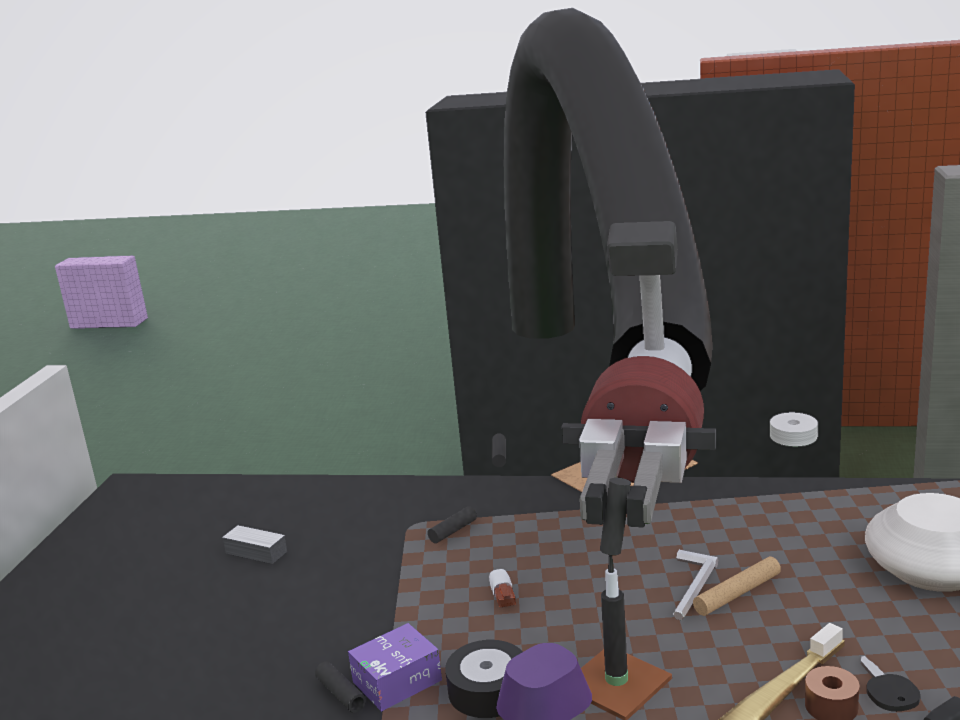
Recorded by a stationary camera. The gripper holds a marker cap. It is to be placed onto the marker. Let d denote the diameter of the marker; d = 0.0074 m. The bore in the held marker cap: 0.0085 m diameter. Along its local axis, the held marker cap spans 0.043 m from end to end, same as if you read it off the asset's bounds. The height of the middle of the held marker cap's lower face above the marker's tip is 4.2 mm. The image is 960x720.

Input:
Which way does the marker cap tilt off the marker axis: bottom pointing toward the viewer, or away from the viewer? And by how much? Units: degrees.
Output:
Toward, 10°
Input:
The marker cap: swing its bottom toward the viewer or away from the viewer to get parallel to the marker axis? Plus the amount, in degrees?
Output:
Away, 10°
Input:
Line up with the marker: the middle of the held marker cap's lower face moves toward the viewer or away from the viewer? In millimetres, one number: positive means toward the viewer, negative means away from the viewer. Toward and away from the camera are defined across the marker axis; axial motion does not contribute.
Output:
-1.5
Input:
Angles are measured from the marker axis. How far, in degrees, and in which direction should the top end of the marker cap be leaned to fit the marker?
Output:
10° to the left
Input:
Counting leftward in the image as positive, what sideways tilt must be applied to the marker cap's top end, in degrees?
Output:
10°
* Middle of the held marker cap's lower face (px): [610, 551]
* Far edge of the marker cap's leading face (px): [609, 547]
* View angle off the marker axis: 58°
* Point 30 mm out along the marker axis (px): [608, 510]
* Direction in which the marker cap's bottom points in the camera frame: [-0.10, 0.97, 0.22]
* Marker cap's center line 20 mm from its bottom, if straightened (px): [608, 520]
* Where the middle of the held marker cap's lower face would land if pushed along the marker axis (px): [610, 557]
